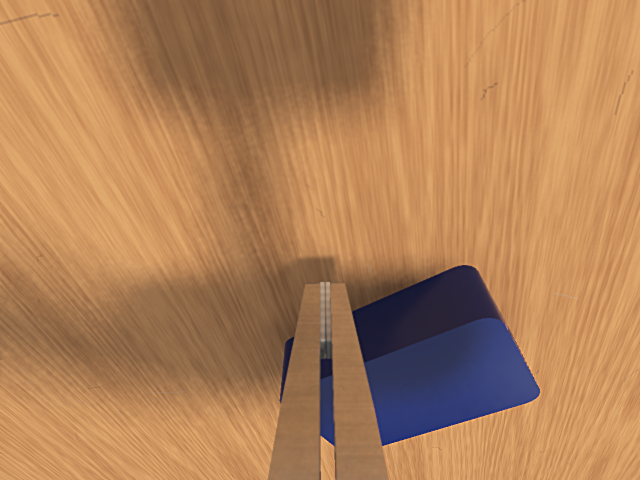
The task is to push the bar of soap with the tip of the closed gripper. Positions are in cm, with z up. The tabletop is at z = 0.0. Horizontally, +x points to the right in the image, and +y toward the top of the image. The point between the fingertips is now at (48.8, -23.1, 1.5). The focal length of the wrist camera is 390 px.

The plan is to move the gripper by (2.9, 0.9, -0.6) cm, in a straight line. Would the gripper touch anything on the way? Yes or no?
No

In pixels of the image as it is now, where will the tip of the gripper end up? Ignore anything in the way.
(426, 250)

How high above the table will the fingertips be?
0.8 cm

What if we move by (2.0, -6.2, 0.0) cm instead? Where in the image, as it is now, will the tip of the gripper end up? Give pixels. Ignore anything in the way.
(376, 407)
